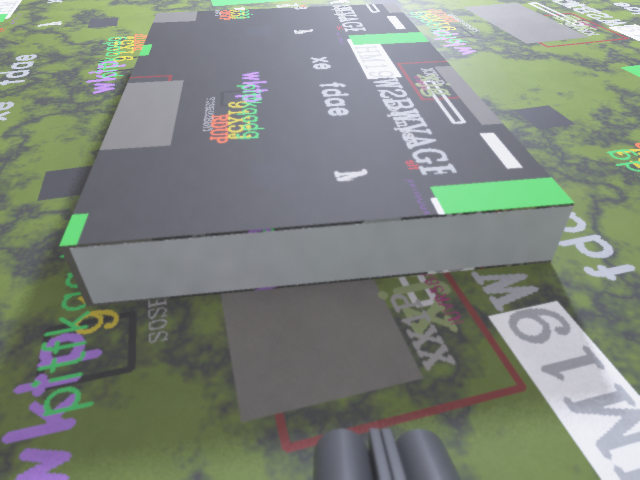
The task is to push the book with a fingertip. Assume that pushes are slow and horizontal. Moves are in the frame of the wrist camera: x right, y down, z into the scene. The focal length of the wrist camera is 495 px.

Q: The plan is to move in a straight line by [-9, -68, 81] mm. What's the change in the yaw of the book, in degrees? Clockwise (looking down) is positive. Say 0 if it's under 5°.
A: 0
